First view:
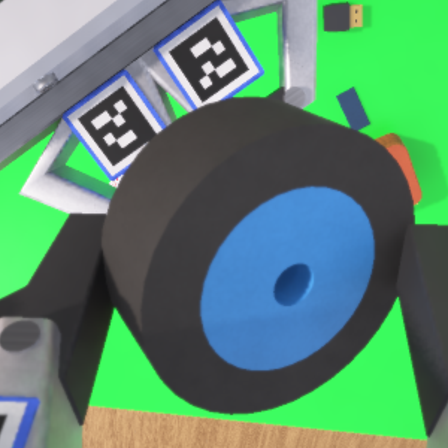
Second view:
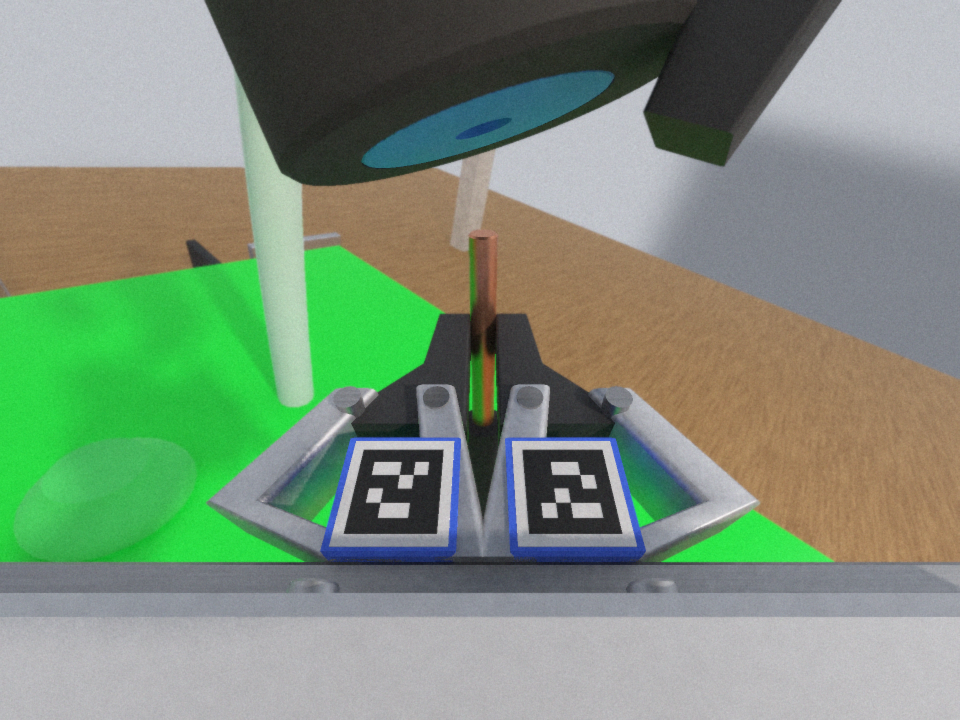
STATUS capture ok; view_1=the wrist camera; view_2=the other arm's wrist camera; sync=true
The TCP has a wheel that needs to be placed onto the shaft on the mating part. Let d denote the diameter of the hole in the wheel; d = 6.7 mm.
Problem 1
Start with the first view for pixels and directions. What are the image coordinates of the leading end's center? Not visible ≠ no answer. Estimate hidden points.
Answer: [235, 236]
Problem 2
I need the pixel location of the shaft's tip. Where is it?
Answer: [286, 284]
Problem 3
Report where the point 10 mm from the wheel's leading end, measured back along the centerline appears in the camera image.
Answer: [266, 262]
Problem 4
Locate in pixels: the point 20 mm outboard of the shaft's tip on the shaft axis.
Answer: [309, 336]
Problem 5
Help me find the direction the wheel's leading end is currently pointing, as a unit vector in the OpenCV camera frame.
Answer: [-0.50, -0.45, 0.74]
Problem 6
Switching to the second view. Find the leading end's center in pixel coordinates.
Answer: [483, 129]
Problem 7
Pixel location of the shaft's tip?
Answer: [483, 233]
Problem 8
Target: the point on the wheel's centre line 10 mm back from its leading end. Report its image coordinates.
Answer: [457, 20]
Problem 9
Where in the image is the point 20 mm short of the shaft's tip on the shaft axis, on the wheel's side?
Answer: [483, 110]
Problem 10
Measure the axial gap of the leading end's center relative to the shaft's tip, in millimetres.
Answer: 19
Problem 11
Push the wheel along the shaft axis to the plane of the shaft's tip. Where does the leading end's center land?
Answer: [483, 285]
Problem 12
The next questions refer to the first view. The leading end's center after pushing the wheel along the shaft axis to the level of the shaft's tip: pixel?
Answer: [222, 196]
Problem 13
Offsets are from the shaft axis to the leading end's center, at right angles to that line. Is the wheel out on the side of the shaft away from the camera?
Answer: No
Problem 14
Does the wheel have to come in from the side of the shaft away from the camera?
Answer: No
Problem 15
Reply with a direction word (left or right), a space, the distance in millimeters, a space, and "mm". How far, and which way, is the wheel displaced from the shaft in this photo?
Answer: left 5 mm
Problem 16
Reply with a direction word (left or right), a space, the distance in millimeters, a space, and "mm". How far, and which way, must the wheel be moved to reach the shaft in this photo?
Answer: right 5 mm
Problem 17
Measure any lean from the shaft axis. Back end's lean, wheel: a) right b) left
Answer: a
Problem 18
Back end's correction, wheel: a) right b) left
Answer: b
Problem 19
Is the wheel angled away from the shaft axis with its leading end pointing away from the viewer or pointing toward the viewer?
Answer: toward
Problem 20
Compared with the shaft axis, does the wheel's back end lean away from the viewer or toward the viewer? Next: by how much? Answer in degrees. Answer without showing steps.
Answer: 9.0 degrees away
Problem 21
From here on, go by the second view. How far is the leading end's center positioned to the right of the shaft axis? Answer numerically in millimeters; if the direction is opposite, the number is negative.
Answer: 0
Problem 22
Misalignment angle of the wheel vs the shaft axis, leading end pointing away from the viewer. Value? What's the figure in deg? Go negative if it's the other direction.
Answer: -12.9
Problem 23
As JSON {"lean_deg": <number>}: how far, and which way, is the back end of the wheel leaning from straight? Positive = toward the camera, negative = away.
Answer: {"lean_deg": -12.9}
